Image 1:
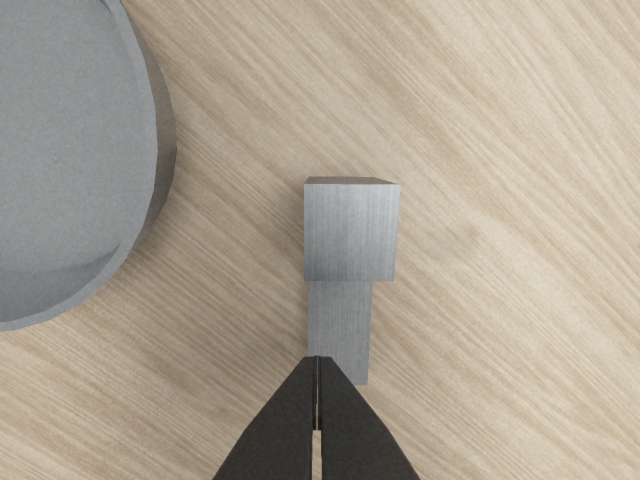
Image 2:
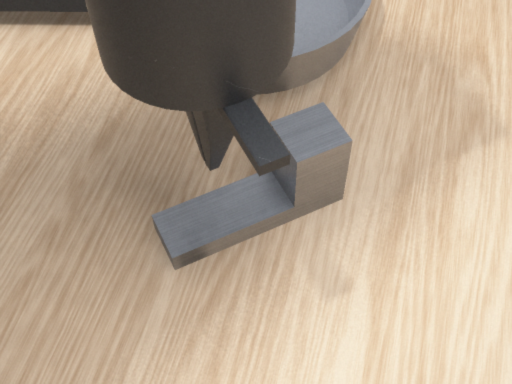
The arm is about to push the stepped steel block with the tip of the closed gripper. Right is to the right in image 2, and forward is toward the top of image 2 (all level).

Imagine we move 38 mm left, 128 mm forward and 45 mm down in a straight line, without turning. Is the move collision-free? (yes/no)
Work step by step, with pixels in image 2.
Path of the gripper's tip: [210, 163] to [162, 43]
Height above the table: 38 mm to -7 mm
After 77 mm, a finger hits the pan at [175, 45].
Answer: no
